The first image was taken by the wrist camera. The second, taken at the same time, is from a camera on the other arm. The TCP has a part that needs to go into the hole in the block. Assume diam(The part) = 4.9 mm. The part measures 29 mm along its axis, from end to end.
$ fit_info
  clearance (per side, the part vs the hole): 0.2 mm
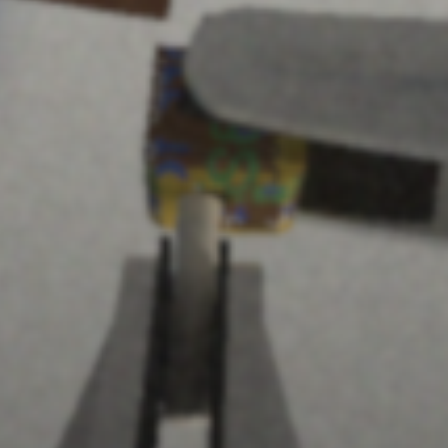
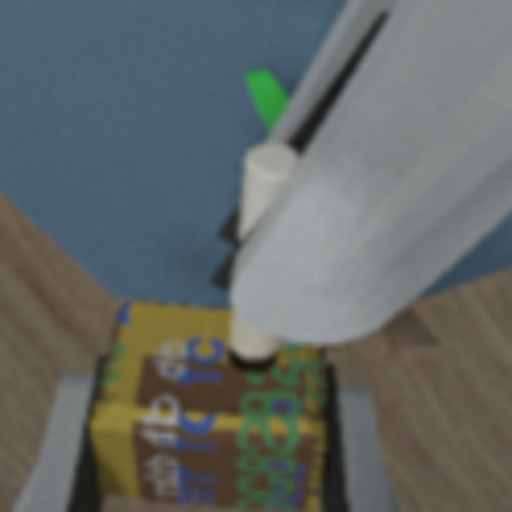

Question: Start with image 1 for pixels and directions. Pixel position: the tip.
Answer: (199,199)

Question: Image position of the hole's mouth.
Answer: (212,198)

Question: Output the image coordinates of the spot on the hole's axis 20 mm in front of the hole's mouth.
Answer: (202,349)

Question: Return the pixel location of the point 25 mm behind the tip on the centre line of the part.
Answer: (187,388)

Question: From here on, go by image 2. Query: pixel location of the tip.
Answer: (254,342)

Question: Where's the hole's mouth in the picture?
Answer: (253,355)

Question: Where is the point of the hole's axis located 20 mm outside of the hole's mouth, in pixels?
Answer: (256,236)

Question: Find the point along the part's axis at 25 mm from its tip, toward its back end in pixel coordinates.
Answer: (271,190)

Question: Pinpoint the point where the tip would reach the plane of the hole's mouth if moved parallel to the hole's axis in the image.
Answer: (254,343)

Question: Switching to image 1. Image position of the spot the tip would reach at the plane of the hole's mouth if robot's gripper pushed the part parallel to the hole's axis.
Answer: (199,197)

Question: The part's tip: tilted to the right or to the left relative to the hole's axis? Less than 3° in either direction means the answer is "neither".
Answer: neither

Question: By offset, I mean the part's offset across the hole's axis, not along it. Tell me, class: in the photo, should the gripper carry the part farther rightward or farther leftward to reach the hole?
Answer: It should carry it farther rightward.

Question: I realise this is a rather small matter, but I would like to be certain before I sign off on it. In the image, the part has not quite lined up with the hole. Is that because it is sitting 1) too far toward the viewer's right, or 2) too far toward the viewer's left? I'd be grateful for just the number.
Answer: 2

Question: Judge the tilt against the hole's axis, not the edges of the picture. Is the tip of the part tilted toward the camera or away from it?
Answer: away

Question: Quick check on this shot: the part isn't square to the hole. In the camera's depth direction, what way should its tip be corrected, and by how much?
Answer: Toward the camera, 3°
